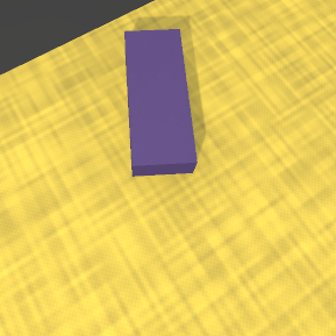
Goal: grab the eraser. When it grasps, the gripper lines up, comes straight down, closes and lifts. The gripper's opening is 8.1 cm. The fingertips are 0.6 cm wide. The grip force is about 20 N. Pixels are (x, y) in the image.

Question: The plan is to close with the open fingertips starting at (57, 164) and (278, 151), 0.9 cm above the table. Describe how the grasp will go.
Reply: It's held firmly, and lifts cleanly.
